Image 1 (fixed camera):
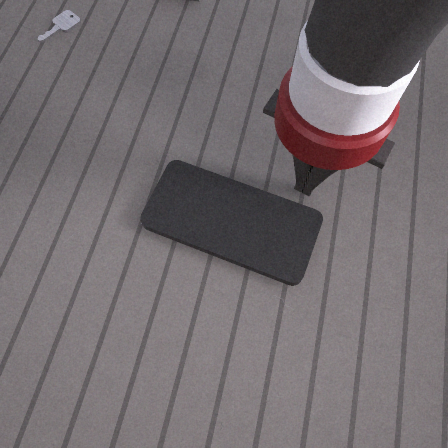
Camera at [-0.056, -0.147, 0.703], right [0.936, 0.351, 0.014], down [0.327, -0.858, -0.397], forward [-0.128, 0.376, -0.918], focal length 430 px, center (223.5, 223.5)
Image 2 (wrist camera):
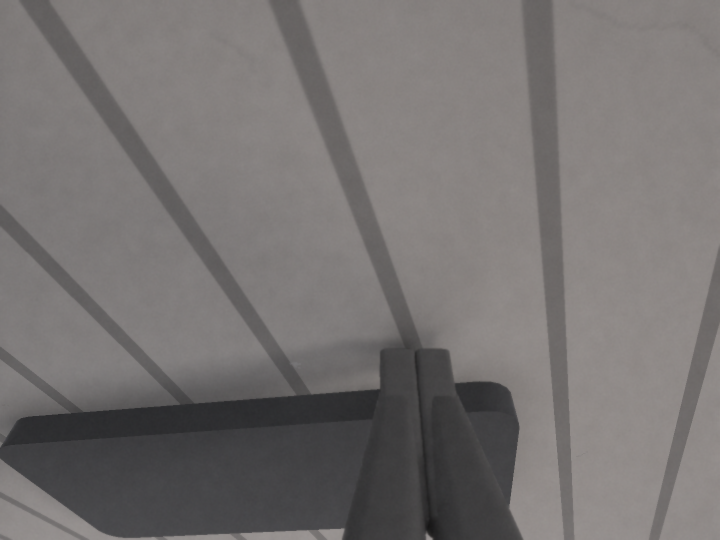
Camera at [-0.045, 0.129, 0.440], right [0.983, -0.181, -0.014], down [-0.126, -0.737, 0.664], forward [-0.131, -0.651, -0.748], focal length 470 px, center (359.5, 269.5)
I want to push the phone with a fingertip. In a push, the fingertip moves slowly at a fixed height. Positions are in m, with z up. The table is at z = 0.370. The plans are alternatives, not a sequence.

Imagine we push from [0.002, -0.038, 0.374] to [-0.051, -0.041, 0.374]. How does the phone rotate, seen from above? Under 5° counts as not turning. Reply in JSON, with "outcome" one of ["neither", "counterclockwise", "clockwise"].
{"outcome": "clockwise"}

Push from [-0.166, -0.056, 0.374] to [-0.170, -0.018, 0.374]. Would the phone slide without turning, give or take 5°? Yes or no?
No

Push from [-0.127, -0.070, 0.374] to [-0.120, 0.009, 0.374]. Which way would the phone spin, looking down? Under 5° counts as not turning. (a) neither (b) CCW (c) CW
c

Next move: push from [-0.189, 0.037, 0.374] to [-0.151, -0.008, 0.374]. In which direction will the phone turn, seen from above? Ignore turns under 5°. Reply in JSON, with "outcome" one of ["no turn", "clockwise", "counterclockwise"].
{"outcome": "counterclockwise"}

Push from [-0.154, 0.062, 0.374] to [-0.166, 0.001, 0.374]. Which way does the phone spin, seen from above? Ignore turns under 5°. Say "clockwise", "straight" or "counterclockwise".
counterclockwise

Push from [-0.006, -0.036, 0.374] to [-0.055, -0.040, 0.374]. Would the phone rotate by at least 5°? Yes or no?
Yes

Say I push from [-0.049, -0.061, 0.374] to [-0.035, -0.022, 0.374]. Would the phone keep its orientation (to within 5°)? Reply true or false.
false

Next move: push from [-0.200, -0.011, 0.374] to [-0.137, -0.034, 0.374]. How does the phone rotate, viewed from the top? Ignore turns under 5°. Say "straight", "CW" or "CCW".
CCW

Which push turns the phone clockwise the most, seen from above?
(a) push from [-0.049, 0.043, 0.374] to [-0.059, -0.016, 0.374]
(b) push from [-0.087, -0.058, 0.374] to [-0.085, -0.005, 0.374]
(a)
